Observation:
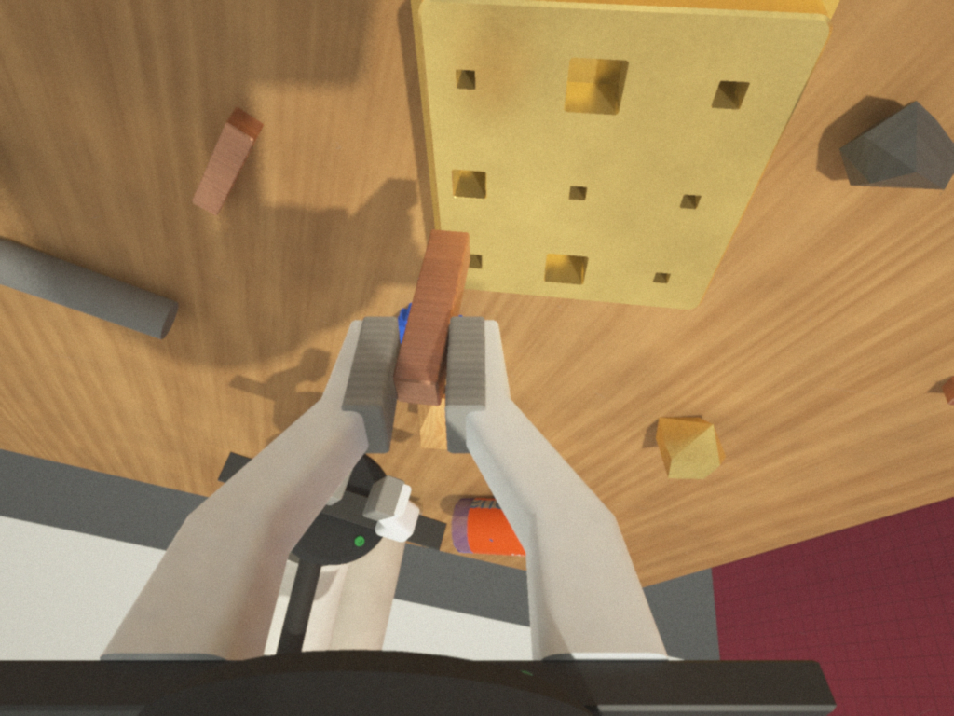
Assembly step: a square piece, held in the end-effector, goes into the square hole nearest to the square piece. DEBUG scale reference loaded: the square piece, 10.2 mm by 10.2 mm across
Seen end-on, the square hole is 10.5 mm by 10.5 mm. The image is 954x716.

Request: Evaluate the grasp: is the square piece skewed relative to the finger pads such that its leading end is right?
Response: yes

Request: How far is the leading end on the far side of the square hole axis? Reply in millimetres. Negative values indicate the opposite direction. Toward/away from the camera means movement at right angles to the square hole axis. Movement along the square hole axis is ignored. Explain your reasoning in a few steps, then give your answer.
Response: Leading end at (451, 243), square hole at (469, 185)
Gap along the axis ≈ 33.5 mm
Pushed straight in, it lands at (469, 166)
Its miss has a component of 18.2 px toward the camera
Scale that way ≈ 2.65 px/mm
Offset = 18.2 / 2.65 = 6.9 mm
=> -6.9
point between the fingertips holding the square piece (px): (425, 339)
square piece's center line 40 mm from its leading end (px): (423, 365)
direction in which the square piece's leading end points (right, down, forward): [0.14, -0.82, 0.56]
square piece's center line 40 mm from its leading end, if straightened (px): (423, 365)
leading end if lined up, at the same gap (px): (452, 261)
